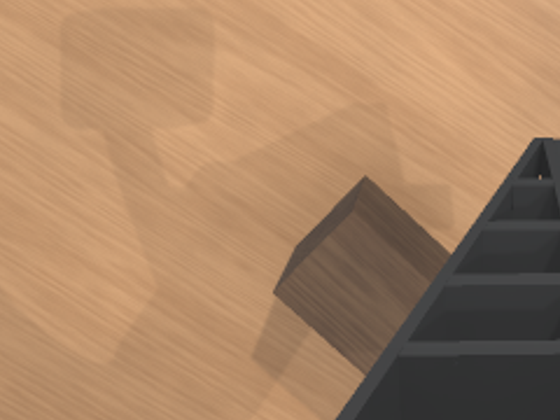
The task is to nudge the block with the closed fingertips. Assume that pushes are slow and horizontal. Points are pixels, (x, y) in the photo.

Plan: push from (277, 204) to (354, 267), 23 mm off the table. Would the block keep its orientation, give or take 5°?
Yes
